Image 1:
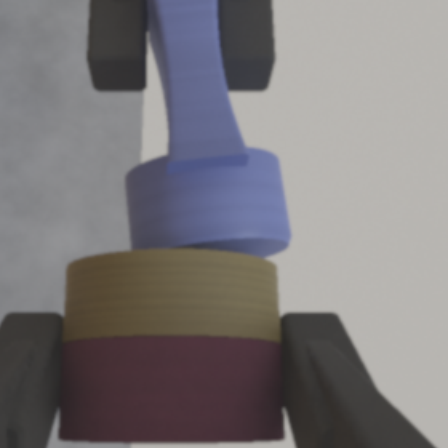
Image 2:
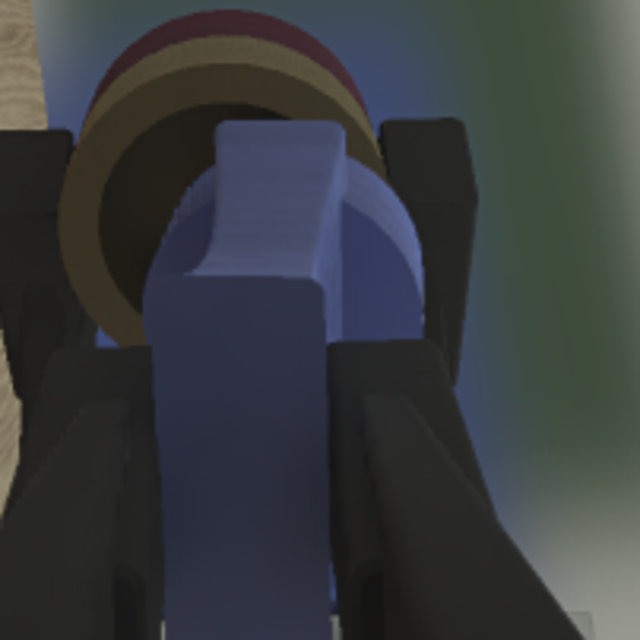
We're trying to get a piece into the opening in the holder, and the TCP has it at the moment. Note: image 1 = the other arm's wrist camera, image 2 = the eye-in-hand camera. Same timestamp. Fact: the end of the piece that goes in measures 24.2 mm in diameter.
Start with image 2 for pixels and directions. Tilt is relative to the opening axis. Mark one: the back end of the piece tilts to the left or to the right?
left
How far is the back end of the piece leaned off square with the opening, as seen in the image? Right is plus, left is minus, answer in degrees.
-6°
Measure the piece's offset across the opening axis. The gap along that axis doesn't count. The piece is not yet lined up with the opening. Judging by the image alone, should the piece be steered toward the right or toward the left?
Toward the left
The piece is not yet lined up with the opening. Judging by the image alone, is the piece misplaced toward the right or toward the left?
Toward the right
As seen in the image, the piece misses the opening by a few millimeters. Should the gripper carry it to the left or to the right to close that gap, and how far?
To the left, 6.1 mm
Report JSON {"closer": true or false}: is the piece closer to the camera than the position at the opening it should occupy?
{"closer": false}
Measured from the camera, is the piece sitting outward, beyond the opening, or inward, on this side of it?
Outward
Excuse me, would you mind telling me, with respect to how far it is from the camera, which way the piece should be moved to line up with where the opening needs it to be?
Nearer the camera
